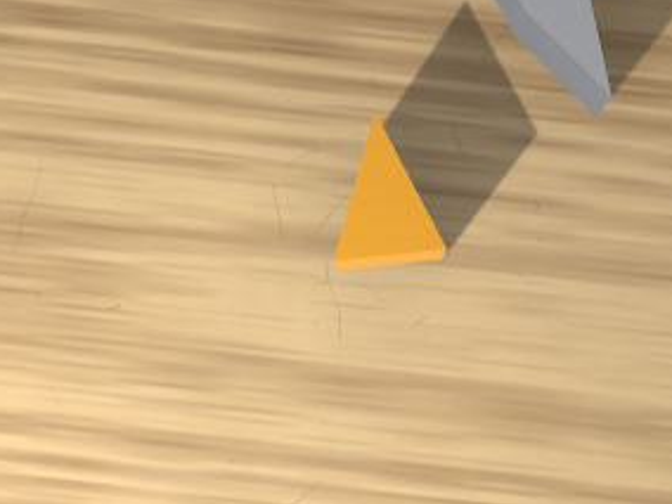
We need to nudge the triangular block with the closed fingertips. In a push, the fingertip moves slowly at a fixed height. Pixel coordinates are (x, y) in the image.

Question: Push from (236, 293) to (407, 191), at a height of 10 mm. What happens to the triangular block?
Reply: It slides along with almost no turn.
